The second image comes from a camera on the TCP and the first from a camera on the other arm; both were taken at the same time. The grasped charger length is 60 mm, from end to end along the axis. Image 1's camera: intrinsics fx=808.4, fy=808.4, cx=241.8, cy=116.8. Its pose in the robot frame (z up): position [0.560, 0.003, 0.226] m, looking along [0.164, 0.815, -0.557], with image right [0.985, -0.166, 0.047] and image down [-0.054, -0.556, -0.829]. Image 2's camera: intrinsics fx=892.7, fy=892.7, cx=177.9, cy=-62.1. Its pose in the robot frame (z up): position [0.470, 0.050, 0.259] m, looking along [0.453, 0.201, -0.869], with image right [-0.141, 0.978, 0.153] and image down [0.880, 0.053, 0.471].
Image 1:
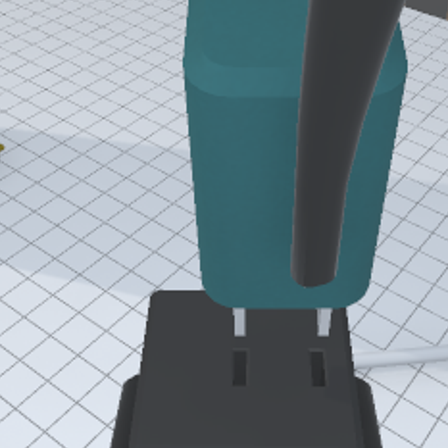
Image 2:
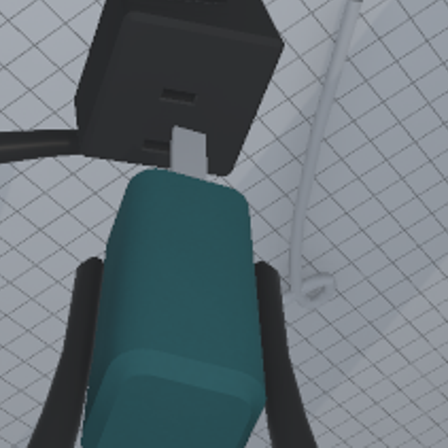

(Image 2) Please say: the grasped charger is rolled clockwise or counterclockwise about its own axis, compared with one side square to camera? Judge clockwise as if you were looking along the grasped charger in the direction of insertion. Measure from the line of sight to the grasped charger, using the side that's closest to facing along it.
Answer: clockwise
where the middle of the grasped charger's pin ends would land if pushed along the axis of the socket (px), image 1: [278, 366]
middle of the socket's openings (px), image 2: [169, 122]
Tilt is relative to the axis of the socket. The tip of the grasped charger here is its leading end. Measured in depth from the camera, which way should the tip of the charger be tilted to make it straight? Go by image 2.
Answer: Toward the camera
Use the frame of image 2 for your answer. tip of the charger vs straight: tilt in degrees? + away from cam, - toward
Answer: +6°
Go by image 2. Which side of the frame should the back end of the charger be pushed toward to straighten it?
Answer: Right
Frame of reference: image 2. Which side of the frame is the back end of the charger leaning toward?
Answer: Left
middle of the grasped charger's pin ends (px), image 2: [178, 158]
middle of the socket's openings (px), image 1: [278, 366]
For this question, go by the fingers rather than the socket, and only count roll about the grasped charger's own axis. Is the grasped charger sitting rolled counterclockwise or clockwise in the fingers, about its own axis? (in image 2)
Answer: clockwise
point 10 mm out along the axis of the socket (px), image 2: [177, 154]
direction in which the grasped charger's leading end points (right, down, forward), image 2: [0.02, -0.37, 0.93]
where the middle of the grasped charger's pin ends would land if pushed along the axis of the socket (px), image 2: [169, 122]
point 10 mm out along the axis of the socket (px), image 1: [280, 324]
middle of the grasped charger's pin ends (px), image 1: [280, 318]
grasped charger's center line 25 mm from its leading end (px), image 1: [285, 218]
